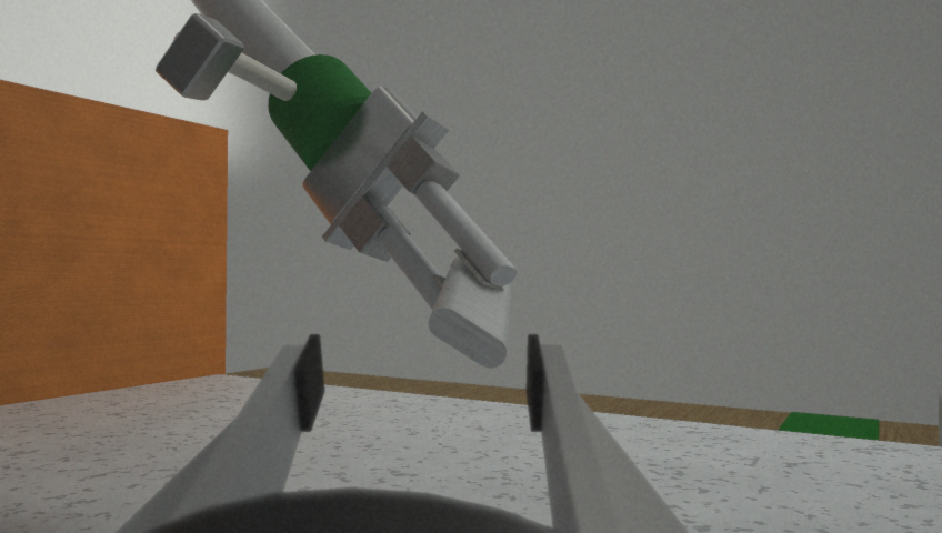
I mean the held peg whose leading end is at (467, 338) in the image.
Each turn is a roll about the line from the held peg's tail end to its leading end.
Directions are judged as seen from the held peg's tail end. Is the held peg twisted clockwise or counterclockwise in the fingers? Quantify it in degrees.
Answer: Clockwise, 7°
